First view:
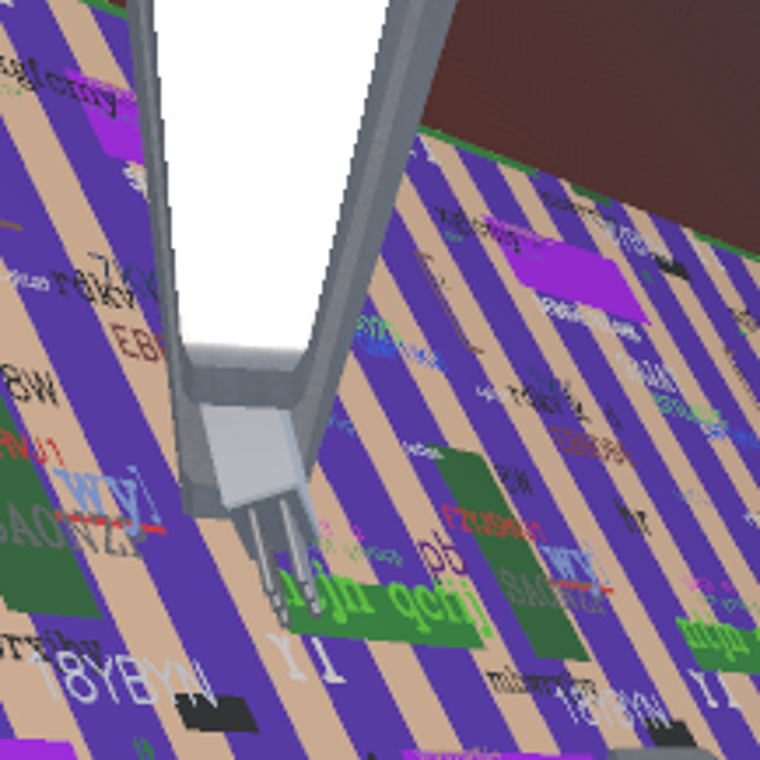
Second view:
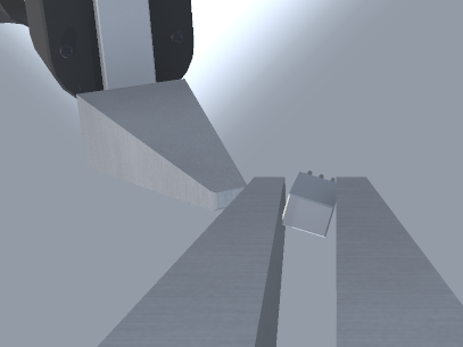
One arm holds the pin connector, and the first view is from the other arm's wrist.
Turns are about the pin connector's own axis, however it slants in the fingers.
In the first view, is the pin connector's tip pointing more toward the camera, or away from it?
Toward
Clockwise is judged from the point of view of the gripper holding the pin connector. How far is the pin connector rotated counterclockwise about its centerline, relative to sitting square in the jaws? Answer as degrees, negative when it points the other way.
-16
